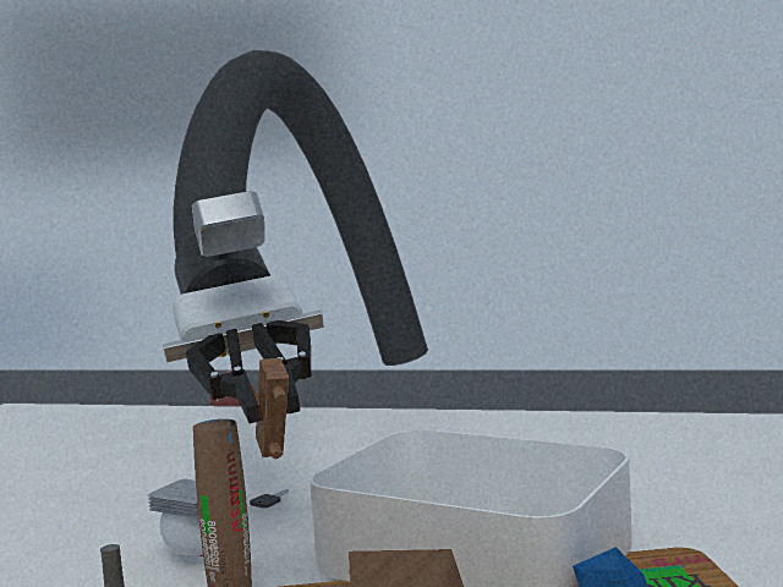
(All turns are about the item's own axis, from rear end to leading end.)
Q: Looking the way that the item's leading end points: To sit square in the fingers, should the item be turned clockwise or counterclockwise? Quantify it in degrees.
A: clockwise, 10.4 degrees
